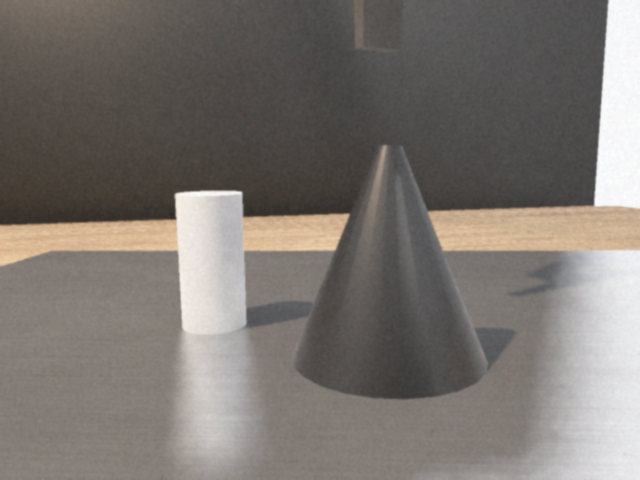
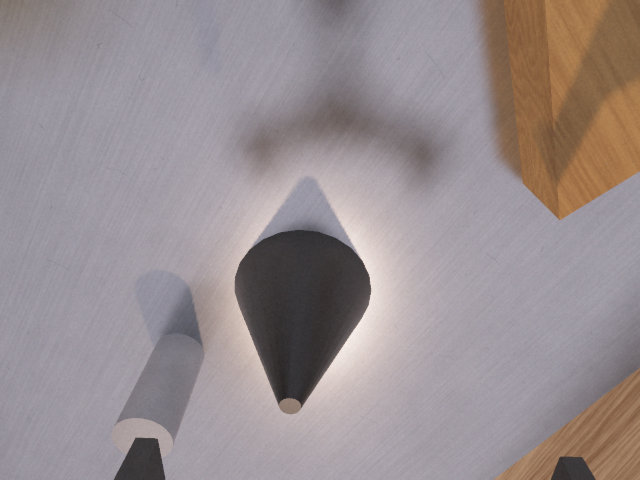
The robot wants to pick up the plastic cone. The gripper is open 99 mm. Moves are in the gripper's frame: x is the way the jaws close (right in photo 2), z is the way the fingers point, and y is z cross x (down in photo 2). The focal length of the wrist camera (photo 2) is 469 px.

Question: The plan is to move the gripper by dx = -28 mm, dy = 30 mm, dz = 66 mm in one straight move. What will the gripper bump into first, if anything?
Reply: Nothing
